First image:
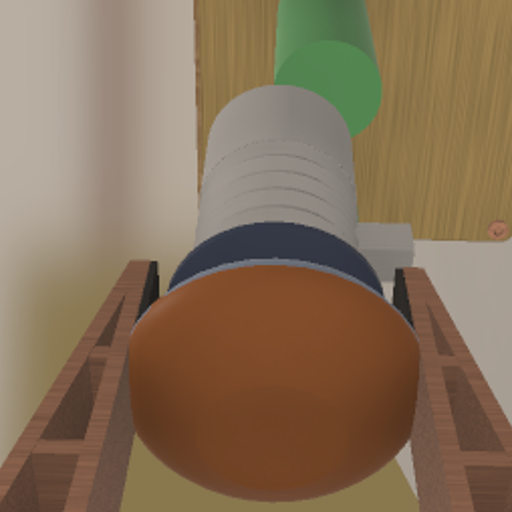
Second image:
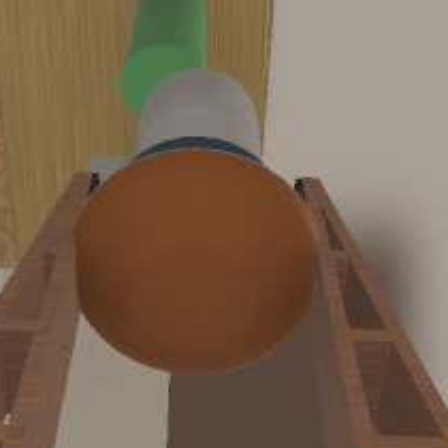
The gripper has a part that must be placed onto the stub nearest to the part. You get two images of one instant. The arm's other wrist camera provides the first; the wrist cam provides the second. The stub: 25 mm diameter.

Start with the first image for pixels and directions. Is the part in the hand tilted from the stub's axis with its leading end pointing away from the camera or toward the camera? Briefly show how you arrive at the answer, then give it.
Leading end at [279, 149]
50 mm back along its center line: [275, 304]
If it were straight, that would be at [275, 281]
The difference has a component of 24.4 px away from the camera
At about 5.07 px/mm, that's 24.4 / 5.07 = 4.8 mm
Its rear end leans asin(4.8 / 50) = 6° that way, so its leading end points toward the camera
Answer: toward
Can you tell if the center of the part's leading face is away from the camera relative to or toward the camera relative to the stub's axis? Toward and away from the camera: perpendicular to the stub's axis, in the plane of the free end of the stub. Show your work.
The first image: leading end at [279, 149], stub at [327, 93]
The second image: leading end at [198, 122], stub at [162, 86]
Let g be the gap along the axis, d the offset away from the first image's camera, and s the offset to the right in the first image
s ≈ -10.7 mm
In the first image it looks 10.5 mm out along the axis: 0.38 g + 0.92 d + 0.06 s = 10.5
In the second image it looks 8.3 mm out along the axis: 0.42 g - 0.9 d + 0.14 s = 8.3
Solving: g = 26.1 mm, d = 1.3 mm
Answer: away
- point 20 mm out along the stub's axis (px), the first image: [330, 129]
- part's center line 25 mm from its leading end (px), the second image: [197, 163]
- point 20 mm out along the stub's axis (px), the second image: [159, 117]
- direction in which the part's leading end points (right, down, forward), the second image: [0.02, -0.43, 0.90]
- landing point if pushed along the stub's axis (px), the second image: [199, 80]
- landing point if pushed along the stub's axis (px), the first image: [281, 100]
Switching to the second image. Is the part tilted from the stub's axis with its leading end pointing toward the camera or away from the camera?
away
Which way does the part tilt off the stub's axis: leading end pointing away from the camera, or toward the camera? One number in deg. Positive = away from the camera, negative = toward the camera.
5
